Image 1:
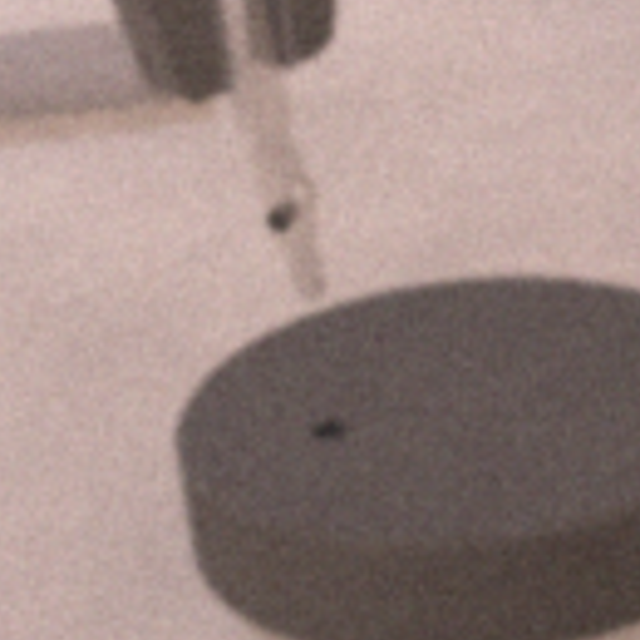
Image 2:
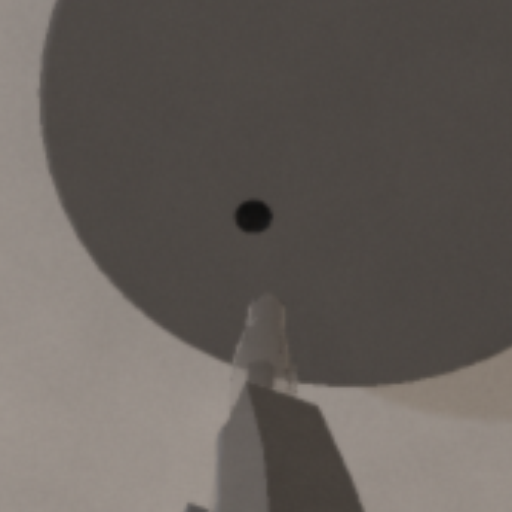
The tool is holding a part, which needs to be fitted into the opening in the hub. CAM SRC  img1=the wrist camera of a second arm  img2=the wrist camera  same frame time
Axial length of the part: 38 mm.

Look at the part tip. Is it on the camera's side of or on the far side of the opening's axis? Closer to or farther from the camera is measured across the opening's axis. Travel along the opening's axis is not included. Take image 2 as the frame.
far side
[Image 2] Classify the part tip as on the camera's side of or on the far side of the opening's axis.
far side
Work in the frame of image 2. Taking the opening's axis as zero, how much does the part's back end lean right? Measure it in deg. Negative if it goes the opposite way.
-5
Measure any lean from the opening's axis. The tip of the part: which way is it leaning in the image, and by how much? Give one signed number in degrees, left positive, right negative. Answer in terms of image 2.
-5°
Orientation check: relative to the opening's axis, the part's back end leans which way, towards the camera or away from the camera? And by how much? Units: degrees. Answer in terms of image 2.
away, 6°
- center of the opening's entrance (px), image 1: [329, 431]
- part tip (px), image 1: [313, 295]
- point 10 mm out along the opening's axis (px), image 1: [319, 358]
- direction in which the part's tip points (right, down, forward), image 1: [0.24, 0.79, 0.56]
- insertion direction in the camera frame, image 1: [0.12, 0.84, 0.53]
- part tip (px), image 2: [267, 304]
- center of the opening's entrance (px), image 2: [253, 216]
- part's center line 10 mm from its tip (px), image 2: [262, 359]
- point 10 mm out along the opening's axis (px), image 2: [254, 253]
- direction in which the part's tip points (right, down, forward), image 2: [0.08, -0.46, 0.89]
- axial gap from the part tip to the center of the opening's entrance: 19.3 mm
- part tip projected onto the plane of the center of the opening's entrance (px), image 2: [264, 229]
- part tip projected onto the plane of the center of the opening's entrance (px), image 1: [332, 438]
